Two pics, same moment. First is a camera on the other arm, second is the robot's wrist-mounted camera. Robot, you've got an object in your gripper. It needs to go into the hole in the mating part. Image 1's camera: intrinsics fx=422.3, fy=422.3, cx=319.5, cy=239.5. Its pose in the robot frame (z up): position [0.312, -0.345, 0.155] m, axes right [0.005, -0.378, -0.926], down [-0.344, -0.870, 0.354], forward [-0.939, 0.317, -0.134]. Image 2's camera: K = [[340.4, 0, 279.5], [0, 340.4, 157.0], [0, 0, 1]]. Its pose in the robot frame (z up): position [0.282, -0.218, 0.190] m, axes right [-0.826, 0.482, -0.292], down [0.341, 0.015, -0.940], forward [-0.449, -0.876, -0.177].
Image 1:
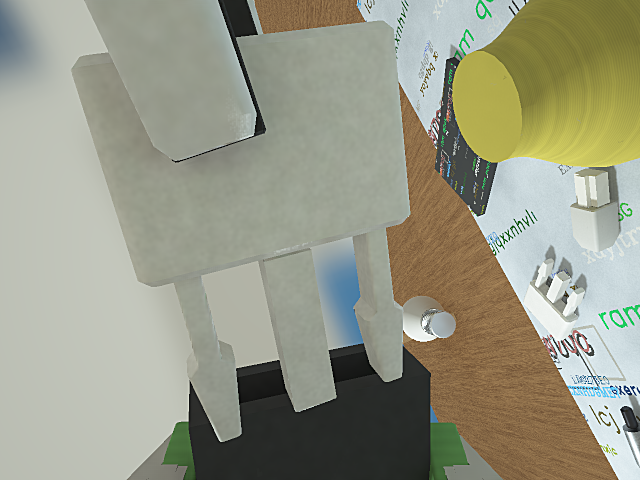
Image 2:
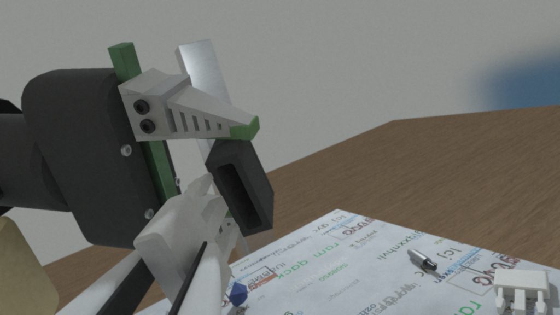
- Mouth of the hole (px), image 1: x=307, y=375
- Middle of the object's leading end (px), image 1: x=310, y=395
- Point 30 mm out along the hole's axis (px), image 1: x=293, y=187
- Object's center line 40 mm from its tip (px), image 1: x=252, y=97
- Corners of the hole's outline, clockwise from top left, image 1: x=208, y=383, x=386, y=347, x=405, y=367, x=209, y=410
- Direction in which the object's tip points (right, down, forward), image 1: [0.15, 0.94, 0.31]
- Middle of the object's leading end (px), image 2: x=219, y=203
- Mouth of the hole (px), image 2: x=240, y=197
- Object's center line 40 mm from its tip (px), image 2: x=182, y=273
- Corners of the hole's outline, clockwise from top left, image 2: x=214, y=168, x=232, y=162, x=263, y=225, x=247, y=230
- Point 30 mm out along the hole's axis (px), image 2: x=229, y=251
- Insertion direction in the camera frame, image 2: [0.01, -0.44, 0.90]
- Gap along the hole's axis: 1.7 mm
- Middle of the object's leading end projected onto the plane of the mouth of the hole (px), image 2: x=220, y=201
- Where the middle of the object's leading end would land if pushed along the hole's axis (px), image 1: x=311, y=406
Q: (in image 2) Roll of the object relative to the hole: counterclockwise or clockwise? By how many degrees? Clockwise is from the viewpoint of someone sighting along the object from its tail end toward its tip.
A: Counterclockwise, 2°
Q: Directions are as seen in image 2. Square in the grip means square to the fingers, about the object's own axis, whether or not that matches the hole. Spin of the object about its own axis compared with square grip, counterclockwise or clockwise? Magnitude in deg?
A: Counterclockwise, 23°
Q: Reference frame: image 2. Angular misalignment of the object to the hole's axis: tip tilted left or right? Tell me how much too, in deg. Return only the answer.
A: Right, 6°
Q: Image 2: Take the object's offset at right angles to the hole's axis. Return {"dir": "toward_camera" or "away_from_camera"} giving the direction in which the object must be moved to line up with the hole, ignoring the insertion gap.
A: {"dir": "toward_camera"}
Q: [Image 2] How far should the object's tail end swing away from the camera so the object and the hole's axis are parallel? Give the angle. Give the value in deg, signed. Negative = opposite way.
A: 4
